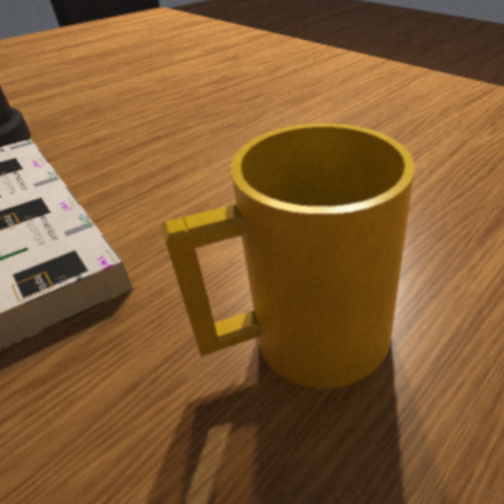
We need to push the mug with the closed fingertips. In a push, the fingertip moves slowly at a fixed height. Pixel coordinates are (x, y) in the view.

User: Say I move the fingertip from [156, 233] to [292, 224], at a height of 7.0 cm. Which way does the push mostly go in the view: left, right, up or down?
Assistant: right

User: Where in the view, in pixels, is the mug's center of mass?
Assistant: [310, 273]

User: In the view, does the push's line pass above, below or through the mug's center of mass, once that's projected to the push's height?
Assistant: Through it

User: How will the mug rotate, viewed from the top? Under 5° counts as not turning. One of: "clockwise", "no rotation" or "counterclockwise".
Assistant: no rotation
